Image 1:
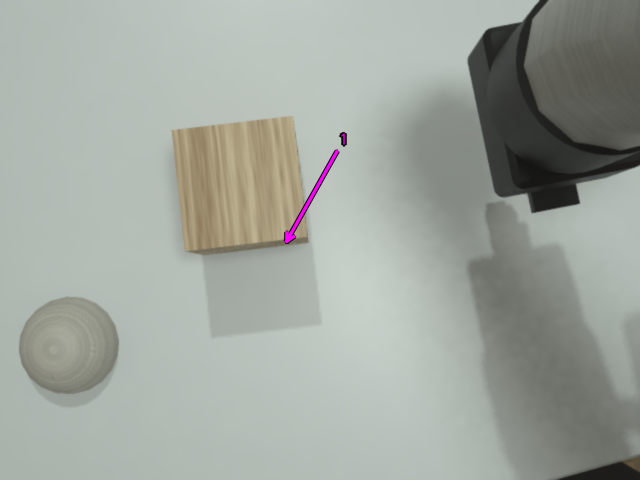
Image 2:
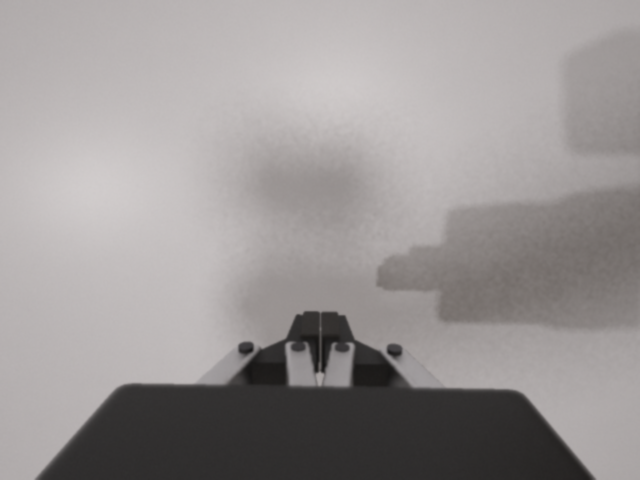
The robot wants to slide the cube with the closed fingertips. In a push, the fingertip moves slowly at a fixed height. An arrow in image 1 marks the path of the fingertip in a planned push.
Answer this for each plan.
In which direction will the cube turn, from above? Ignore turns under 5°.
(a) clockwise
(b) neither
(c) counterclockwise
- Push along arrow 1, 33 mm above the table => a
